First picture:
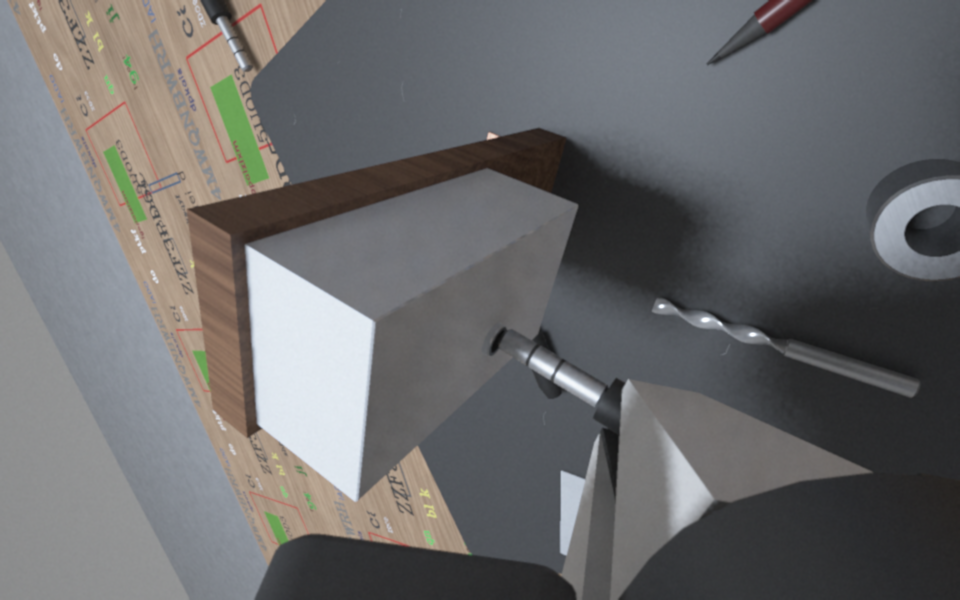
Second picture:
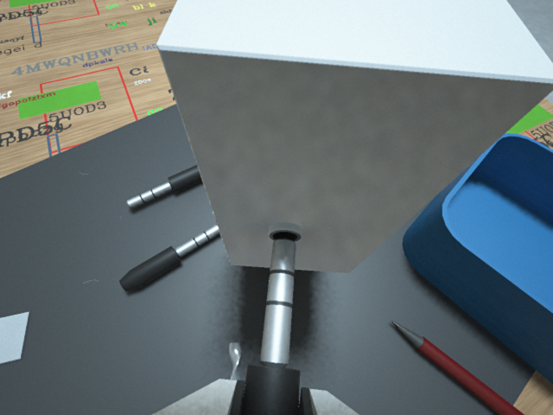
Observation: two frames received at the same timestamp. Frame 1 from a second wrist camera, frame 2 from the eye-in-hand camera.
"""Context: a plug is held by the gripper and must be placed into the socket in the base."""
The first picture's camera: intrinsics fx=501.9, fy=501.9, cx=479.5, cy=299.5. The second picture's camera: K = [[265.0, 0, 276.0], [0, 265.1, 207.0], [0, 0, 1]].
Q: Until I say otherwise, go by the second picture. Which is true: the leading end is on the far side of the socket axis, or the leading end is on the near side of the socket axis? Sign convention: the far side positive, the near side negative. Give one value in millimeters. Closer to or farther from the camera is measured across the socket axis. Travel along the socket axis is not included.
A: 2.4
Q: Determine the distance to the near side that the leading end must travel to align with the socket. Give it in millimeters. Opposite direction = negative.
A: 2.4
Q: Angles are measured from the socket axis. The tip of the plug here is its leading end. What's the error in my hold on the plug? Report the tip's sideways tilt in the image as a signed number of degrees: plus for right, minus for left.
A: 2°
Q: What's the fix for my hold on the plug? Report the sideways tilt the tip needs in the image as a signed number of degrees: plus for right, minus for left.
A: -2°
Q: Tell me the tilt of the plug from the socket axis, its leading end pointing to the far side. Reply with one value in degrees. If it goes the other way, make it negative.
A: 1
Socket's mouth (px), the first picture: [497, 341]
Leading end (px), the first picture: [503, 337]
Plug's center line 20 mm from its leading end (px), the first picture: [569, 376]
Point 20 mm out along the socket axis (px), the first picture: [565, 378]
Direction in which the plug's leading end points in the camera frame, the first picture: [-0.81, -0.47, 0.36]
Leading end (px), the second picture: [284, 240]
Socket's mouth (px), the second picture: [285, 236]
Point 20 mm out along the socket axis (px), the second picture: [281, 316]
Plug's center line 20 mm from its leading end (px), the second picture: [278, 318]
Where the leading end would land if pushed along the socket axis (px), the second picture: [284, 240]
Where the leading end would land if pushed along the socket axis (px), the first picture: [502, 337]
